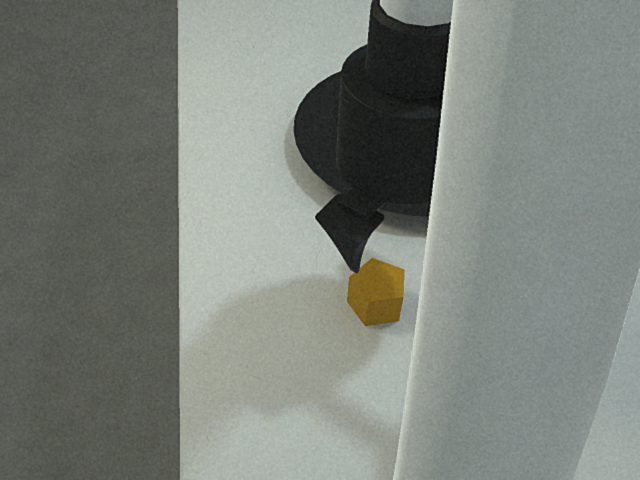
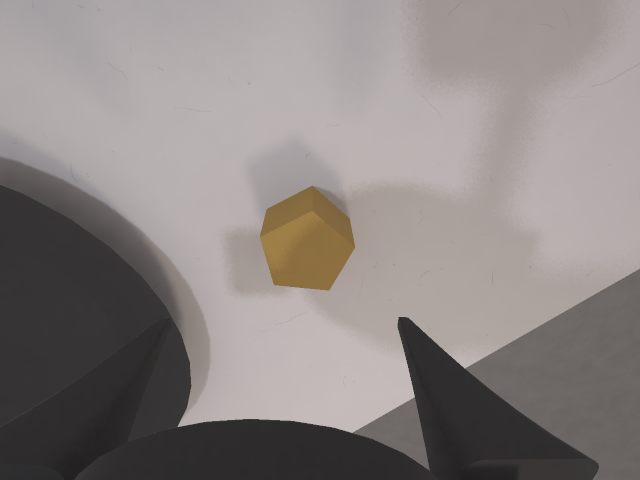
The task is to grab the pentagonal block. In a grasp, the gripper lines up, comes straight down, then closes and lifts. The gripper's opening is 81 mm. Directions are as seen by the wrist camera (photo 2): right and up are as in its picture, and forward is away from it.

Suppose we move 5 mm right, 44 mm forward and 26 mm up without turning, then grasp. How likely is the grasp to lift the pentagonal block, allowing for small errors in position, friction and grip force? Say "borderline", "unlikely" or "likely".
likely
